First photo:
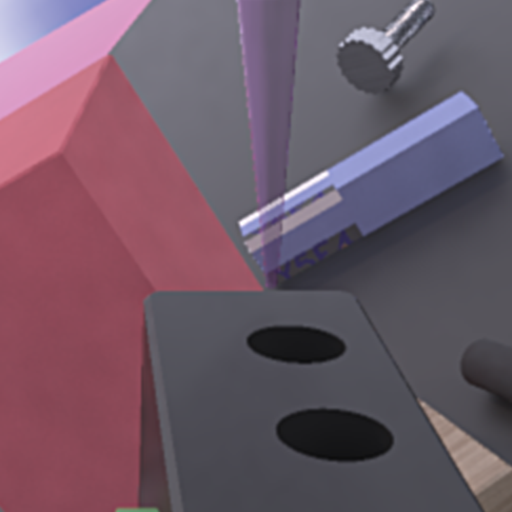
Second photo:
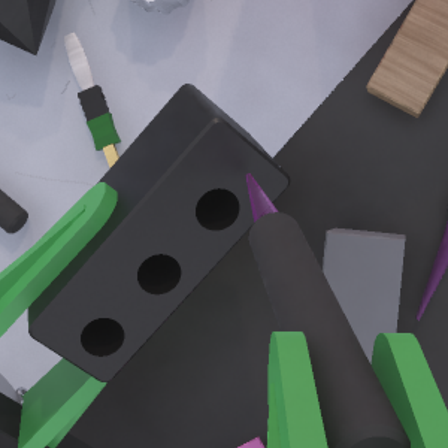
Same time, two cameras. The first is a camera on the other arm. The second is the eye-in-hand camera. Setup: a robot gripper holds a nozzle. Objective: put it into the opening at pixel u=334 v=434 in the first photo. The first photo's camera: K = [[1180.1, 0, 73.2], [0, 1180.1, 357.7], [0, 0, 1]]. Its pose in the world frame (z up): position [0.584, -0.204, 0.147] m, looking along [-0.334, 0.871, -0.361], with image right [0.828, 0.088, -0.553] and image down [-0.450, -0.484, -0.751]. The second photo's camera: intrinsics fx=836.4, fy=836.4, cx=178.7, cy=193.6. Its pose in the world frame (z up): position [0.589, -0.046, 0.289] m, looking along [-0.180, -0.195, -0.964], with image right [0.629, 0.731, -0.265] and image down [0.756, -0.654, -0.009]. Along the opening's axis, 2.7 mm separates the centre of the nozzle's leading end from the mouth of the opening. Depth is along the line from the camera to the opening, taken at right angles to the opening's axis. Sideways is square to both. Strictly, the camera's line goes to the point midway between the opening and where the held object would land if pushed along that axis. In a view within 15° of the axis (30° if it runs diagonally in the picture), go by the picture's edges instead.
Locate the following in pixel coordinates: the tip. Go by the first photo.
(271, 285)

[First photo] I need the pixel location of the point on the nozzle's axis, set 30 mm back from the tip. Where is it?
(269, 41)

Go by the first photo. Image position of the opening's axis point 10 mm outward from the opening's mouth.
(343, 339)

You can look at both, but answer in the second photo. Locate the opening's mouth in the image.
(159, 274)

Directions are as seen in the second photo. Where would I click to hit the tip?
(248, 175)

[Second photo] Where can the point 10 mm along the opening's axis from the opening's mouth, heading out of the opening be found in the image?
(166, 292)

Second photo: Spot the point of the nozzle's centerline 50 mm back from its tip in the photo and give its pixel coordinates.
(287, 264)

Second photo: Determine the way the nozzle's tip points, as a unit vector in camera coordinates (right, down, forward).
[-0.07, -0.35, 0.93]

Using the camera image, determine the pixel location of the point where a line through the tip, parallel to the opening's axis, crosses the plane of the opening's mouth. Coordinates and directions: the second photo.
(245, 172)

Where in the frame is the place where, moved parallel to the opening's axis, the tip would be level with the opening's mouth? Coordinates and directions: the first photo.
(270, 306)

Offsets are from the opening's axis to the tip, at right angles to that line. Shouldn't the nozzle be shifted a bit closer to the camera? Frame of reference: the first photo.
Yes

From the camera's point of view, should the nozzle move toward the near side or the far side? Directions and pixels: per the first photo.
Toward the near side.

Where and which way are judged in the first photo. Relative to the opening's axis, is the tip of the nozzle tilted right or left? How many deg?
Right, 4°

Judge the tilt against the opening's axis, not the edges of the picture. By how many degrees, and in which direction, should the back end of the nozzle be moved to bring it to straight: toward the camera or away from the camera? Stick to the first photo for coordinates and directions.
6°, away from the camera

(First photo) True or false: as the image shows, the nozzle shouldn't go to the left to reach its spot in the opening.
True

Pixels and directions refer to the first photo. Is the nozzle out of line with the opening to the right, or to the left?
left

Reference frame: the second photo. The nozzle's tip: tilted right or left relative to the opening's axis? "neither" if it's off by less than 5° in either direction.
Right

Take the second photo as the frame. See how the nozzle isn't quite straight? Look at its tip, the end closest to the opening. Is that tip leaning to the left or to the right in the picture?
Right
